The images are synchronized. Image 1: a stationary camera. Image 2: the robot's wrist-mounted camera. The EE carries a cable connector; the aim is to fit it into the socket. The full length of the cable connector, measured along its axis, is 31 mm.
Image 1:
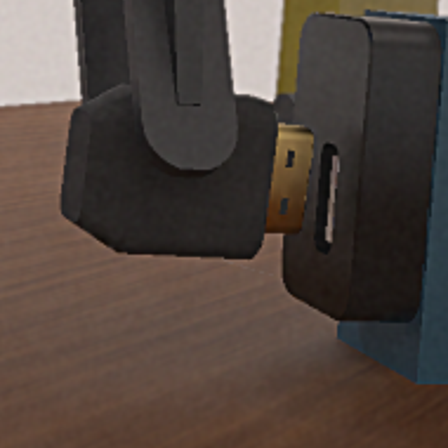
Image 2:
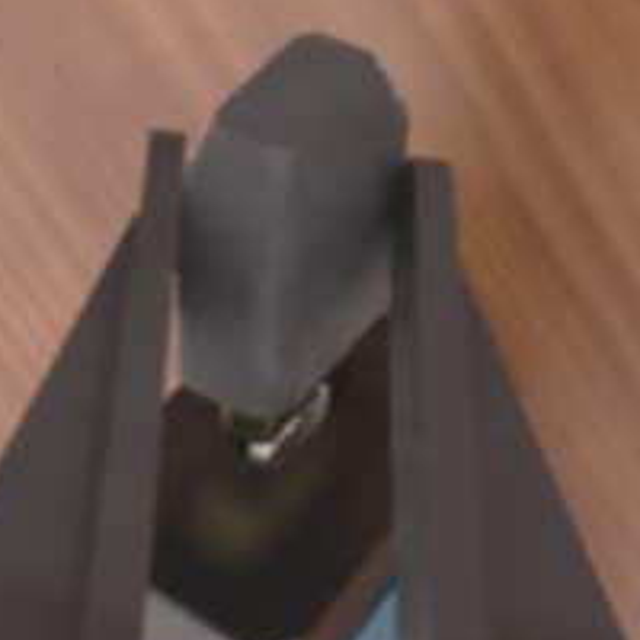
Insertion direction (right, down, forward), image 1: [0.97, 0.07, 0.25]
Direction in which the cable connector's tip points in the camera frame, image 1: [0.94, 0.10, 0.33]
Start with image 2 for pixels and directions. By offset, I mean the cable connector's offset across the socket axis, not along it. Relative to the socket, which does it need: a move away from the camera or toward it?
away
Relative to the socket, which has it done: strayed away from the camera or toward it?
toward
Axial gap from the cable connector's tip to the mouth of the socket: 4 mm
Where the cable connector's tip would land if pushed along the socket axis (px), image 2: [280, 422]
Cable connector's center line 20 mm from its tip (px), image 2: [293, 202]
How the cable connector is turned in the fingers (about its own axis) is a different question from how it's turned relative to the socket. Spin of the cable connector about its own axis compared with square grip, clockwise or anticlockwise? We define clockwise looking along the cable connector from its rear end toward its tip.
Clockwise
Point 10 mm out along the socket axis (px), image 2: [308, 321]
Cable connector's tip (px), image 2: [286, 390]
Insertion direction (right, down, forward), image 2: [-0.07, 0.73, 0.68]
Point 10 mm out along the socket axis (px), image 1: [252, 195]
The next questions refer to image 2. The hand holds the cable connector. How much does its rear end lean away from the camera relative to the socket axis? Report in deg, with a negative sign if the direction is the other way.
0.3
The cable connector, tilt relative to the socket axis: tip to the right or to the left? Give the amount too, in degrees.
5.5 degrees right
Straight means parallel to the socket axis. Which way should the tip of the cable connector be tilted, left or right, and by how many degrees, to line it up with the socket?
Left, 5.5 degrees
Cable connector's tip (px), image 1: [299, 180]
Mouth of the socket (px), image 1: [326, 198]
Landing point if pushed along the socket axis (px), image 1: [327, 181]
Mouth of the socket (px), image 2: [292, 406]
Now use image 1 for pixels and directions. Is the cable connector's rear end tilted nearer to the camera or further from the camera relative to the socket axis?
Nearer
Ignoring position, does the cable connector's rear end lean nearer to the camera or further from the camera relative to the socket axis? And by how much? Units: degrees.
5.4 degrees nearer
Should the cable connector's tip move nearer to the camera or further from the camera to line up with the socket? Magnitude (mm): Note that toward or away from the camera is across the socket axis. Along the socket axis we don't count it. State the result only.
0 mm
